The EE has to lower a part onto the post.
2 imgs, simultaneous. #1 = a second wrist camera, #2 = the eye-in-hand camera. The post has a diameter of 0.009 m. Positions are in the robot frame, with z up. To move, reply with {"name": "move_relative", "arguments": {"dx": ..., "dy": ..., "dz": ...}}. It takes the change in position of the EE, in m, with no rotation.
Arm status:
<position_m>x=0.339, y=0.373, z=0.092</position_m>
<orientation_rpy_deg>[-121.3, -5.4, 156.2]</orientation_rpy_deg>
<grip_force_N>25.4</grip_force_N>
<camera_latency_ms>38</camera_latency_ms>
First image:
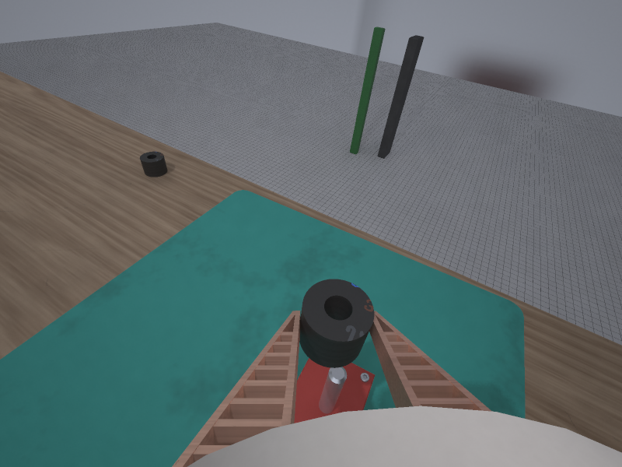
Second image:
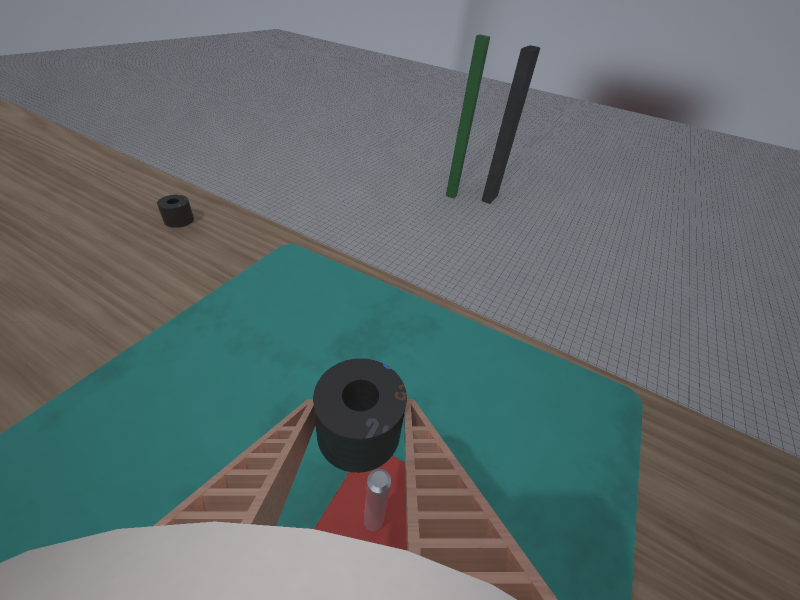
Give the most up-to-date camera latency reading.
38 ms
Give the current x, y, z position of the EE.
x=0.339, y=0.373, z=0.092
